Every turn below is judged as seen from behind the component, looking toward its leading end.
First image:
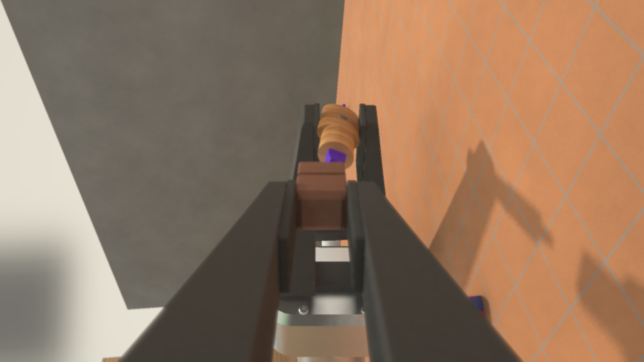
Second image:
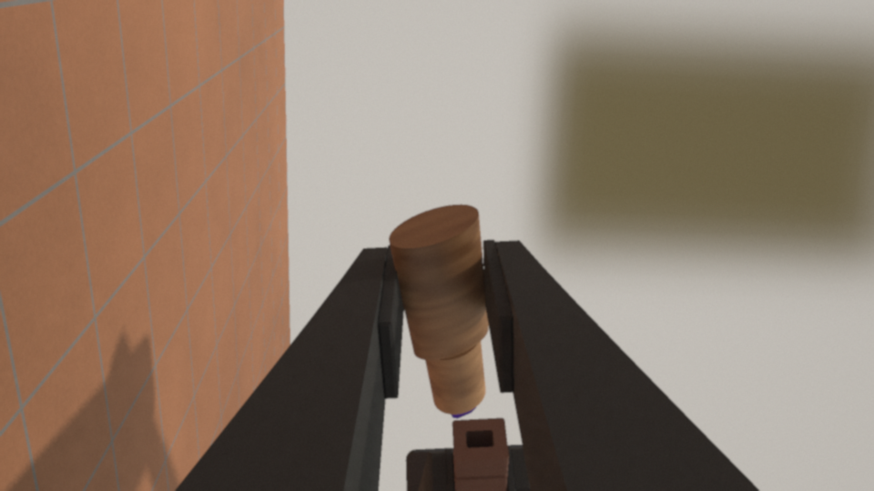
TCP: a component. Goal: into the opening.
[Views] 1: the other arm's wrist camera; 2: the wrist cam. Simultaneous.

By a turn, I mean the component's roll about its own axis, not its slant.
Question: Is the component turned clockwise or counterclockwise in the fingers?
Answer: Counterclockwise
